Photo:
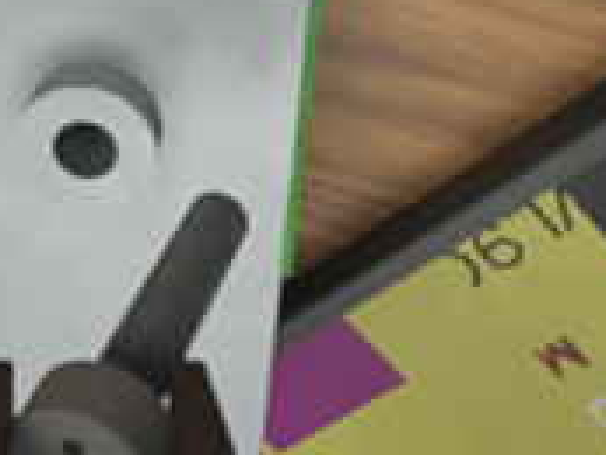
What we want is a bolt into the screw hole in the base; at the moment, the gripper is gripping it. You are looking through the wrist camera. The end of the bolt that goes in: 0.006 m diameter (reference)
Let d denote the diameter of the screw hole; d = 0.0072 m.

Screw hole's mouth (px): (85, 150)
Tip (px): (219, 216)
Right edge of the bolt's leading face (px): (249, 228)
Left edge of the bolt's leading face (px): (190, 206)
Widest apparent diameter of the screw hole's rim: 67 px
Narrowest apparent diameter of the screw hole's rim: 57 px
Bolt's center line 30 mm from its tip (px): (98, 438)
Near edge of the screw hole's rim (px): (90, 121)
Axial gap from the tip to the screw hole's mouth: 12.8 mm
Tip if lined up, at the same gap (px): (63, 218)
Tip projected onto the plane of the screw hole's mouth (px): (226, 147)
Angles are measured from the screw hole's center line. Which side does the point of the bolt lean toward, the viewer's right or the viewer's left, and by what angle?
The viewer's right, 13°
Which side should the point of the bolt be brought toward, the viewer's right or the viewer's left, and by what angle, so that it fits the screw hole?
The viewer's left, 13°
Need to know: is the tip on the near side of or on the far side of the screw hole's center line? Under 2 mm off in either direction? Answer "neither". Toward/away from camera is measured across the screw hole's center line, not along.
Near side
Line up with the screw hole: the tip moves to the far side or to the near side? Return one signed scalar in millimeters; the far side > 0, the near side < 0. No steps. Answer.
4.2
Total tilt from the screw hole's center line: 13 deg
